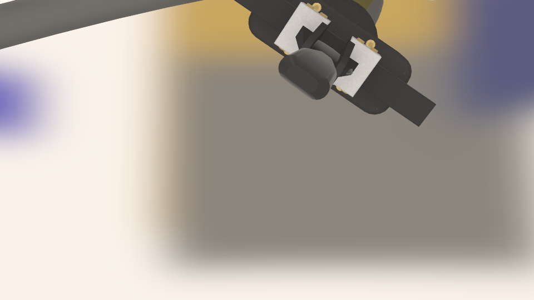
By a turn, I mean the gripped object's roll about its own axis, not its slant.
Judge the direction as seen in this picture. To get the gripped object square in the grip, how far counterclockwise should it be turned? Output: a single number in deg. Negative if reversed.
+2
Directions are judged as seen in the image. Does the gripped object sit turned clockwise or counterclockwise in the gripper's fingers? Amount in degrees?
2° clockwise
